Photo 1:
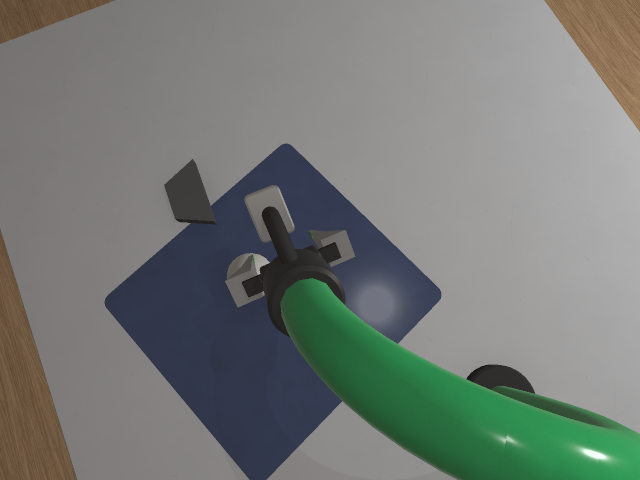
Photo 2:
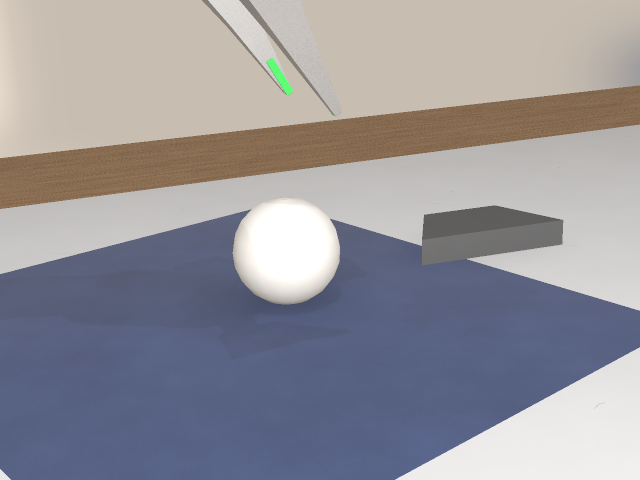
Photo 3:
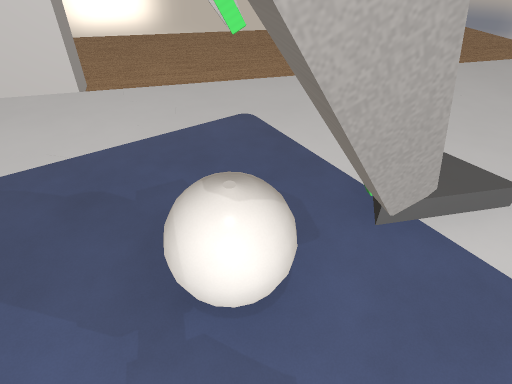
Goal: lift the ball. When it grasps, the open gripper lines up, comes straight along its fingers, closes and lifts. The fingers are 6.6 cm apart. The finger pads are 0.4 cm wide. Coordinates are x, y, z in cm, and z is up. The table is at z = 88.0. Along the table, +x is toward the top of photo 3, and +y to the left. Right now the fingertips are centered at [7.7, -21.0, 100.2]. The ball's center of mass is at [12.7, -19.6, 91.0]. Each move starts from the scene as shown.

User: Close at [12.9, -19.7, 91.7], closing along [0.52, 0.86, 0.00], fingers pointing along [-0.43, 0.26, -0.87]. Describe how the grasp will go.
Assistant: It's held firmly, and lifts cleanly.

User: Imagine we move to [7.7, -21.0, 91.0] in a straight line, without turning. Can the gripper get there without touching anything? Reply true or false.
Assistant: false

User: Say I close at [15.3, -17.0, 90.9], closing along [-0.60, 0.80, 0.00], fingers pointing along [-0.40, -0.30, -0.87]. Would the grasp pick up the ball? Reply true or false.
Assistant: false

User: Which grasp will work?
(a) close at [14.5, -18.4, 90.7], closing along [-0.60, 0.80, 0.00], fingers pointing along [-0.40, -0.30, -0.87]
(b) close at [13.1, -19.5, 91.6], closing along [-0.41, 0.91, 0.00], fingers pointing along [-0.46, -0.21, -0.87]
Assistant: (b)

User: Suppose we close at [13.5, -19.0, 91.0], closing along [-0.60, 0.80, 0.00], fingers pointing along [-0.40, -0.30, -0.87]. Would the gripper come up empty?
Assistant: No

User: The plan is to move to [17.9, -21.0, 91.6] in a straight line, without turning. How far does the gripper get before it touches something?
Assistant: About 10.7 cm

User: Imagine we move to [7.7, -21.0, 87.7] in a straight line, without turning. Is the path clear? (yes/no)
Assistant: no
